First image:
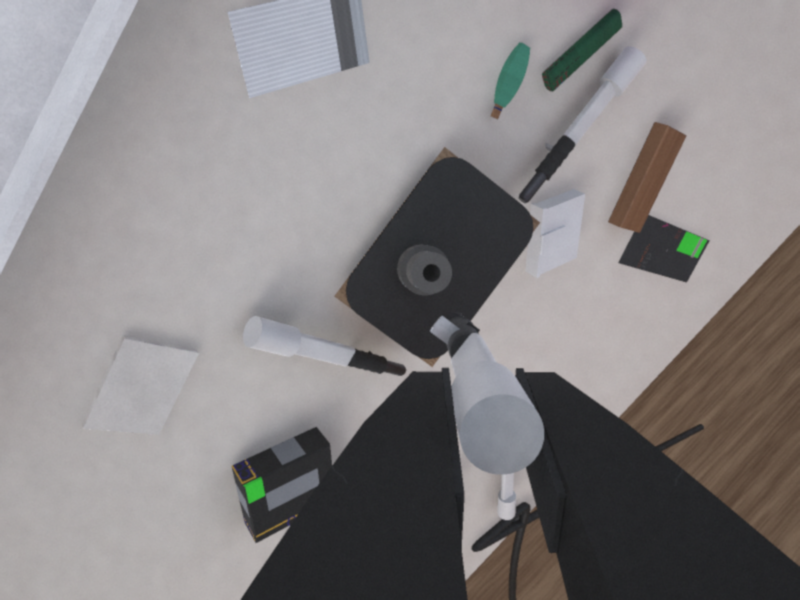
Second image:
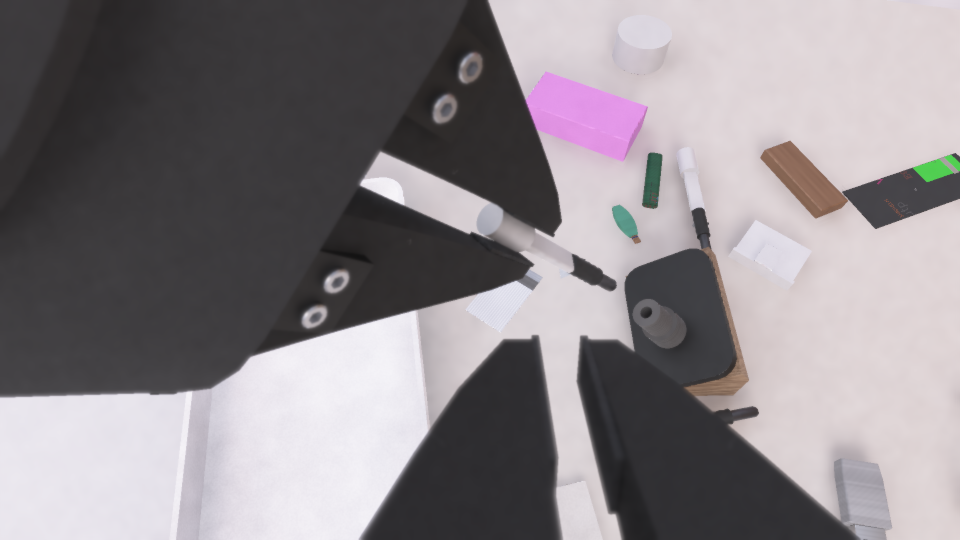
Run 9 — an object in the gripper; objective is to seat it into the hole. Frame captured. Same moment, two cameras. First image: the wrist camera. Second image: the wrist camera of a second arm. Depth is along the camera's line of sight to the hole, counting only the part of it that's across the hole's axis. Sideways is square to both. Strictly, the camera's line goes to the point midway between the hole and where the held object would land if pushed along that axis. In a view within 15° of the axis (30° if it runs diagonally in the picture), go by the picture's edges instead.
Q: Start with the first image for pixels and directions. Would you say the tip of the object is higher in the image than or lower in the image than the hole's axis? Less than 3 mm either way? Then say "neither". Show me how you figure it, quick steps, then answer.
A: Tip at (454, 321), hole at (431, 272)
Gap along the axis ≈ 44.1 mm
Pushed straight in, it lands at (428, 301)
Its miss has a component of 28.5 px down in the image
Scale that way ≈ 3.17 px/mm
Offset = 28.5 / 3.17 = 9.0 mm
Final answer: lower
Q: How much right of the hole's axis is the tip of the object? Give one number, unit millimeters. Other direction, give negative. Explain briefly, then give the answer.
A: Tip at (454, 321), hole at (431, 272)
Gap along the axis ≈ 44.1 mm
Pushed straight in, it lands at (428, 301)
Its miss has a component of 2.8 px left
Scale that way ≈ 3.15 px/mm
Offset = 2.8 / 3.15 = 0.9 mm
Final answer: -0.9
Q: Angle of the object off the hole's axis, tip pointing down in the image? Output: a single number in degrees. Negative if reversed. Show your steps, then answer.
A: Tip at (454, 321)
50 mm back along its center line: (479, 380)
If it were straight, that would be at (513, 364)
The difference has a component of 15.2 px down in the image
At about 6.11 px/mm, that's 15.2 / 6.11 = 2.5 mm
Its tail end leans asin(2.5 / 50) = 3° that way, so its tip points up in the image
Final answer: -3
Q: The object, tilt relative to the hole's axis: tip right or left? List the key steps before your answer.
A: Tip at (454, 321)
50 mm back along its center line: (479, 380)
If it were straight, that would be at (513, 364)
The difference has a component of 33.2 px left
At about 6.09 px/mm, that's 33.2 / 6.09 = 5.5 mm
Its tail end leans asin(5.5 / 50) = 6° that way, so its tip points right
Final answer: right
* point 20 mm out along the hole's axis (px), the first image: (442, 277)
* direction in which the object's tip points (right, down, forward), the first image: [0.01, -0.16, 0.99]
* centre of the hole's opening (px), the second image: (646, 312)
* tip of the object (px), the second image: (612, 286)
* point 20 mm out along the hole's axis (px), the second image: (626, 295)
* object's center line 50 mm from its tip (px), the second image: (536, 244)
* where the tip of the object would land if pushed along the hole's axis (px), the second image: (659, 325)
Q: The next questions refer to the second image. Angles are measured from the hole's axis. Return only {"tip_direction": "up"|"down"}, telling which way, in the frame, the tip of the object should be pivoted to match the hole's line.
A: {"tip_direction": "down"}
